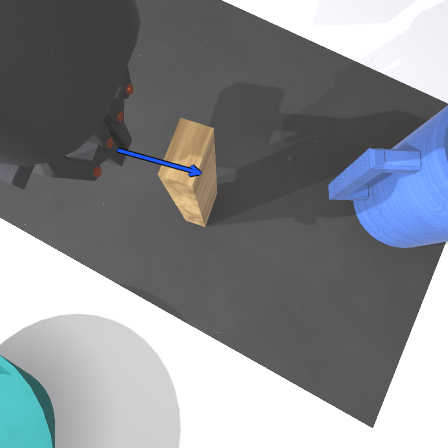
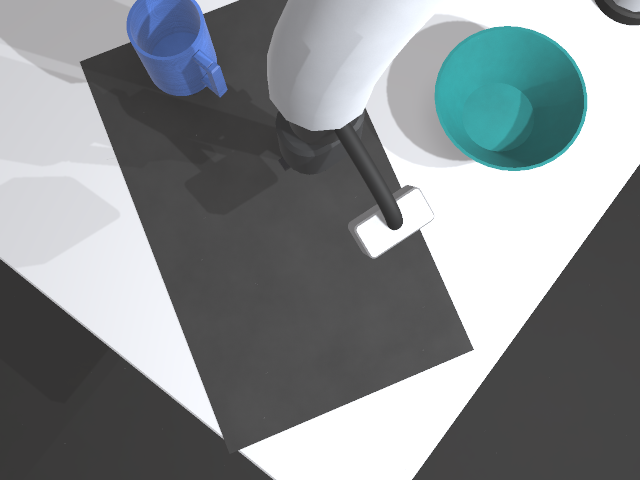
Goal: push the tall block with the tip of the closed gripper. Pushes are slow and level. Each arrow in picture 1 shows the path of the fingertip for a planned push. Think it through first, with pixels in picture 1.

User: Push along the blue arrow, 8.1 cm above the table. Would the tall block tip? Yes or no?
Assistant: Center of mass: (196, 186)
Path: (118, 150) to (199, 172)
The push is 8.1 cm up, and the edge of the base is 0.9 cm past the center of mass.
Tipping takes table friction over about 0.1, and most tables have more.
Answer: Yes
